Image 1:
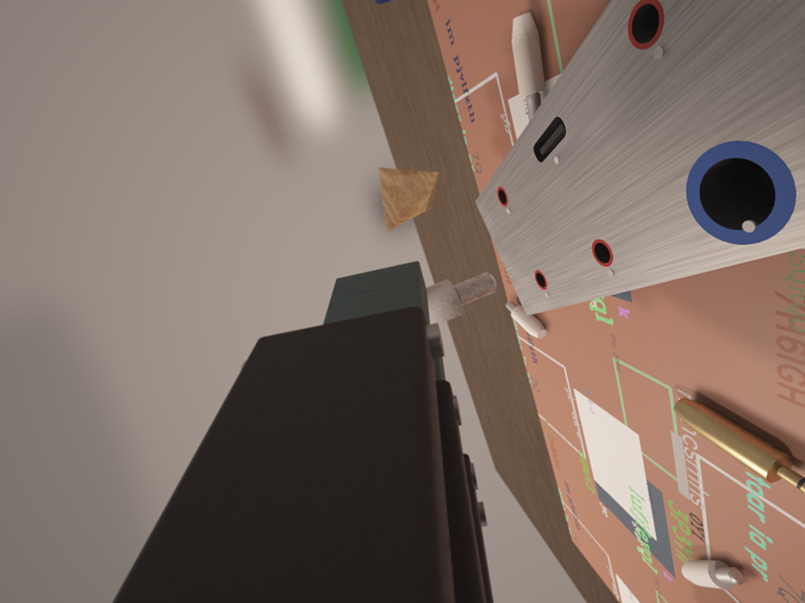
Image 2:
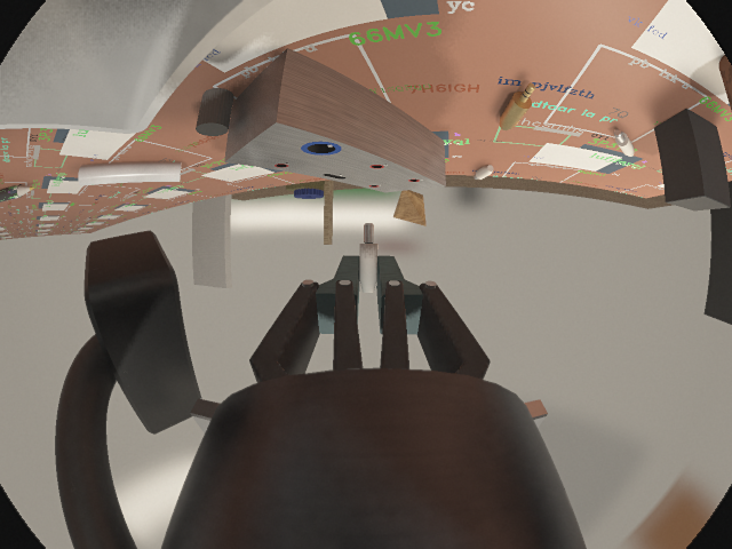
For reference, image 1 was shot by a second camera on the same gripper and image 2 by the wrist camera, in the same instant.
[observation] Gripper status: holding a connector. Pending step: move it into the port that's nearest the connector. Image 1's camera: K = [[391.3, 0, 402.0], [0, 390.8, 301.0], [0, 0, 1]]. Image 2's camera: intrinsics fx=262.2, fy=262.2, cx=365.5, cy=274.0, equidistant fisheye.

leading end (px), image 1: (492, 281)
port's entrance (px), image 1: (602, 253)
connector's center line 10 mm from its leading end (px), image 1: (457, 295)
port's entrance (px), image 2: (377, 166)
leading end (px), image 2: (369, 223)
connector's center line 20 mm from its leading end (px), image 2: (368, 260)
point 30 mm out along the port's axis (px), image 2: (376, 220)
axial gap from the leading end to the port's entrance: 31.2 mm
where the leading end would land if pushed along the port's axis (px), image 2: (369, 167)
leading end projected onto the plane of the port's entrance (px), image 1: (598, 237)

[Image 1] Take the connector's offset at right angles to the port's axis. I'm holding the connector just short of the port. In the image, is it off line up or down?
up

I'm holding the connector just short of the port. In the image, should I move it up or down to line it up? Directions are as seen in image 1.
down

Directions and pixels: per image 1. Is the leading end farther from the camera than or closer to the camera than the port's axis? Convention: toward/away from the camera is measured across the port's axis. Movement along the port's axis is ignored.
closer

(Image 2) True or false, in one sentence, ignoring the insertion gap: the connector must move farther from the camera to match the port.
False, it must not move farther from the camera.

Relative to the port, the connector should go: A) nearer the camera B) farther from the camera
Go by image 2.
A
